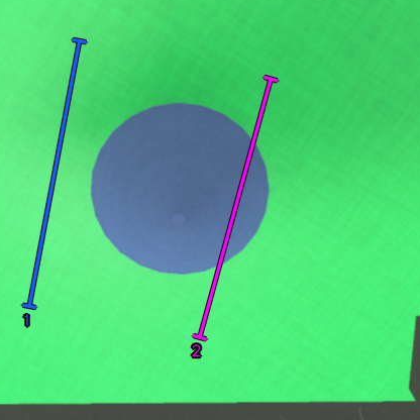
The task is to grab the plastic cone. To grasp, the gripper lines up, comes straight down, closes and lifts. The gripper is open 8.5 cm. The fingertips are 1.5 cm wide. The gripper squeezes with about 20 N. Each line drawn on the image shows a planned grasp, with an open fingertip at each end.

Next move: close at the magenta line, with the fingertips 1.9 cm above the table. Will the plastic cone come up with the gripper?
No.
